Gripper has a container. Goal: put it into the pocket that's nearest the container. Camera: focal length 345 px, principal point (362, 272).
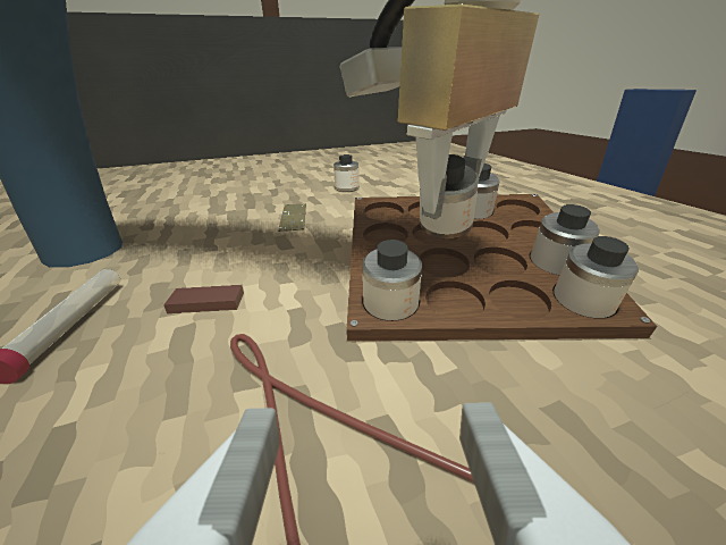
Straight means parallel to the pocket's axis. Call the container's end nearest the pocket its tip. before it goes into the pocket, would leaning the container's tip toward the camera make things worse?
no
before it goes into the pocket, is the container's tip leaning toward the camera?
no
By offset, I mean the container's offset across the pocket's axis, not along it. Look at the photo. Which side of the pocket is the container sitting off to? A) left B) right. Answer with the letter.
A
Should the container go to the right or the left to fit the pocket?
It should go to the right.
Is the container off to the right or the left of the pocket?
It's off to the left.
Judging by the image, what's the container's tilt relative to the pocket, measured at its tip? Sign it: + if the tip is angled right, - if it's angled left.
3°
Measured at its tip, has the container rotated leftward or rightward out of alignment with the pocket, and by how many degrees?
Rightward, 3°
